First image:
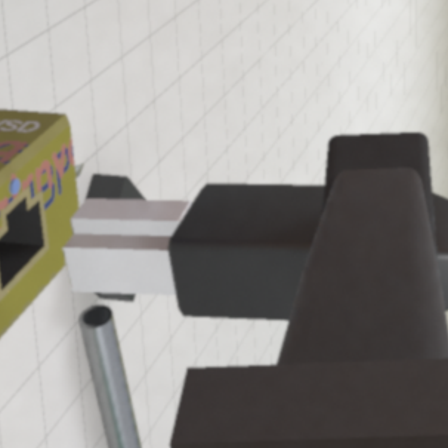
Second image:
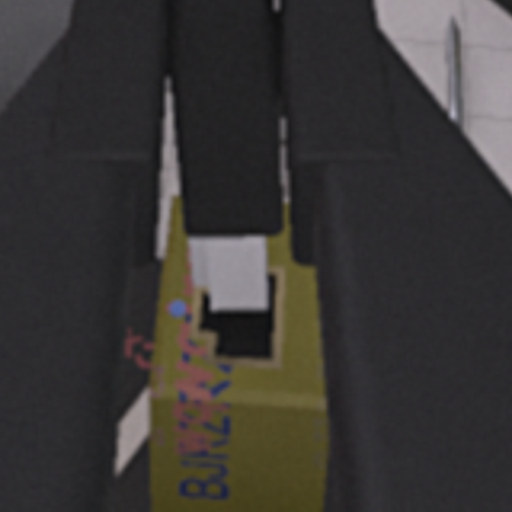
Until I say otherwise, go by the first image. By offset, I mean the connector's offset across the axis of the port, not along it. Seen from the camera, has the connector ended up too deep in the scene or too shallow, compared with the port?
Too shallow

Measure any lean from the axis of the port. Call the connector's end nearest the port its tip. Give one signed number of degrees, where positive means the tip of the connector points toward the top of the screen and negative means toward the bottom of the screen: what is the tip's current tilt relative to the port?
-3

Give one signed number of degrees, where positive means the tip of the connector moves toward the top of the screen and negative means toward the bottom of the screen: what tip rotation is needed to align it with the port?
3

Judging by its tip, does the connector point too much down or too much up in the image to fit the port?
down

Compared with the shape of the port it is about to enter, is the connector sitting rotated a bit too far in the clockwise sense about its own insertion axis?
No

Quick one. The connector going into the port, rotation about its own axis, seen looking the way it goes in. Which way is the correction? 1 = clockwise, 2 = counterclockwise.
1

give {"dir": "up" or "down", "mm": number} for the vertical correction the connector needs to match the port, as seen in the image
{"dir": "down", "mm": 0.7}

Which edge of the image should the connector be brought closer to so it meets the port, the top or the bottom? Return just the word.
bottom
